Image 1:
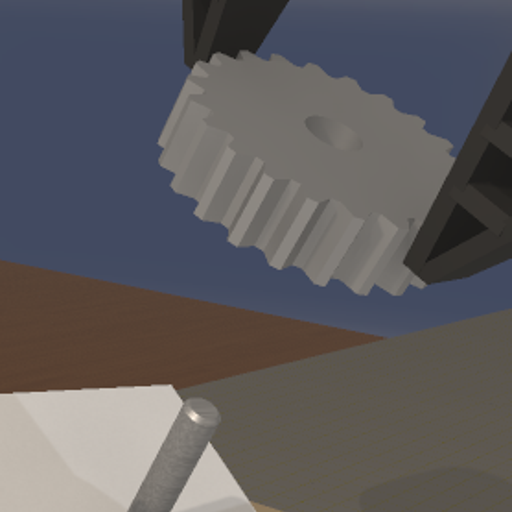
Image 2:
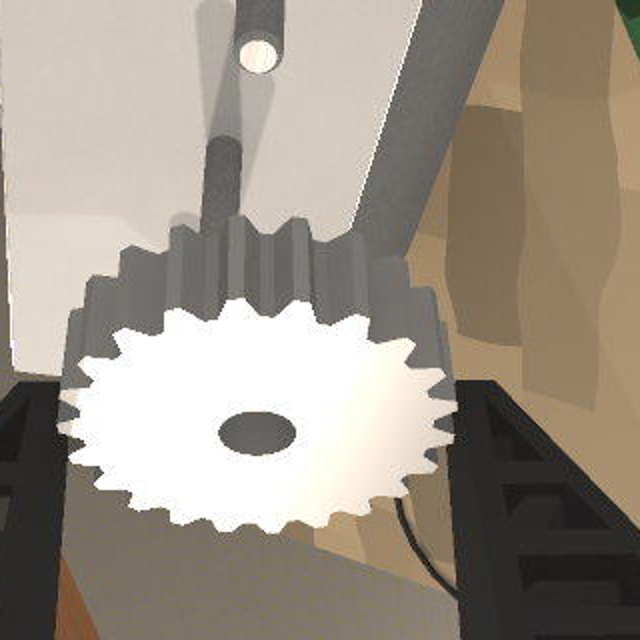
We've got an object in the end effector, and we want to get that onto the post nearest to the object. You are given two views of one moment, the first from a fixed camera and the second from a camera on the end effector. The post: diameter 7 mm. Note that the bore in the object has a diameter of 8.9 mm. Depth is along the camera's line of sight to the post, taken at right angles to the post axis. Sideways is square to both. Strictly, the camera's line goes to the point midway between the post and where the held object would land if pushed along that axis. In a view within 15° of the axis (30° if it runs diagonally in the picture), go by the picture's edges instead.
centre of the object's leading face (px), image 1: (298, 196)
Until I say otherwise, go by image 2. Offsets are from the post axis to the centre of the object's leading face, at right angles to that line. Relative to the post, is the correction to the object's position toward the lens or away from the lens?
Toward the lens
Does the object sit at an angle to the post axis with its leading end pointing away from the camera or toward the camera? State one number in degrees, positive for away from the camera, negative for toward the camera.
0
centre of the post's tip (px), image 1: (204, 408)
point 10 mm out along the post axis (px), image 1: (226, 366)
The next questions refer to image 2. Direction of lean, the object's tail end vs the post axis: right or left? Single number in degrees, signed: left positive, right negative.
-2
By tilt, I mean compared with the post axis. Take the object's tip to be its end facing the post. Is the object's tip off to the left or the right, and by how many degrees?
The left, 2°
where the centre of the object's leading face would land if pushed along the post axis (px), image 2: (266, 96)
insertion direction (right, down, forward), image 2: [0.03, -0.84, 0.54]
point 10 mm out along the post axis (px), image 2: (256, 104)
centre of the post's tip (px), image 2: (258, 56)
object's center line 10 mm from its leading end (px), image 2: (257, 423)
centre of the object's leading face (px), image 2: (257, 355)
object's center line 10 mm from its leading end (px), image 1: (329, 141)
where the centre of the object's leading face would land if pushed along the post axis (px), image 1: (181, 419)
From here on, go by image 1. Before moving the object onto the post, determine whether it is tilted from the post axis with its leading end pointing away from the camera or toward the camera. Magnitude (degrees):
1° away
